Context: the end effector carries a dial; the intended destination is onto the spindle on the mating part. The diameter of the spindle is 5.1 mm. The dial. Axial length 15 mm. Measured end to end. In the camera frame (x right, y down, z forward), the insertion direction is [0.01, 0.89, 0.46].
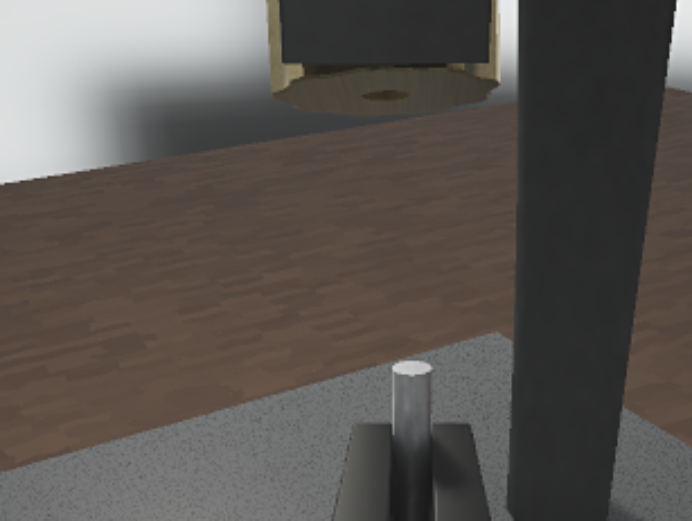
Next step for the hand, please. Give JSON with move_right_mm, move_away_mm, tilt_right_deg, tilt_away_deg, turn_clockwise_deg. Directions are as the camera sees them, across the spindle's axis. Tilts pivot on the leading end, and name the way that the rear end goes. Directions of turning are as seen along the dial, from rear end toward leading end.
{"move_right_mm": 2.9, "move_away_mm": 2.0, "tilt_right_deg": 2, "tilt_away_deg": -17, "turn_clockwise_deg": 0}
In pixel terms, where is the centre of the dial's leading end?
[386, 95]
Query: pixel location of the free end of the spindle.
[411, 367]
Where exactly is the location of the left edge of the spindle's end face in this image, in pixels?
[392, 367]
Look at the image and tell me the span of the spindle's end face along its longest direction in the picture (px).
39 px
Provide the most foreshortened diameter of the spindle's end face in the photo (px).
14 px
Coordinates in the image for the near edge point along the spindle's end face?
[412, 375]
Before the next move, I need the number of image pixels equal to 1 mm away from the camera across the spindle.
2.8
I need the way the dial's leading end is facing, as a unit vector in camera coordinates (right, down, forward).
[0.03, 0.98, 0.19]
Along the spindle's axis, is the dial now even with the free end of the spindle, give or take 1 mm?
No
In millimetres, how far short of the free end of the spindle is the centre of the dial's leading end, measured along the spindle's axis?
32.8 mm
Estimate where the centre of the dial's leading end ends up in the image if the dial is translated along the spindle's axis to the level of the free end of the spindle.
[389, 373]
